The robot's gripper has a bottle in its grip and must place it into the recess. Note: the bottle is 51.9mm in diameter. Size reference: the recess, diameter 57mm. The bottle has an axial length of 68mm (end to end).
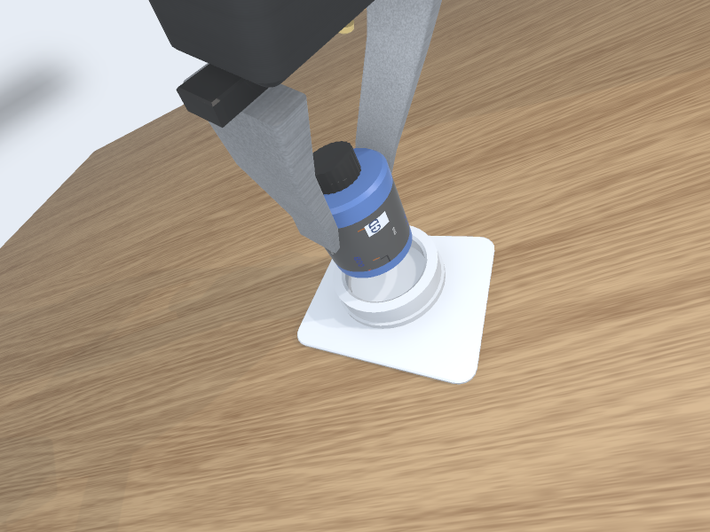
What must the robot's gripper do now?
It's lined up and straight, so slide it straight in.
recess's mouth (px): (382, 263)
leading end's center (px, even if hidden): (372, 246)
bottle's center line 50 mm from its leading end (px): (342, 186)
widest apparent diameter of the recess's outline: 83 px
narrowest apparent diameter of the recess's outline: 62 px
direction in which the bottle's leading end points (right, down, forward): [0.37, 0.60, 0.71]
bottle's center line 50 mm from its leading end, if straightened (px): (342, 186)
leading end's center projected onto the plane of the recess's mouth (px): (382, 264)
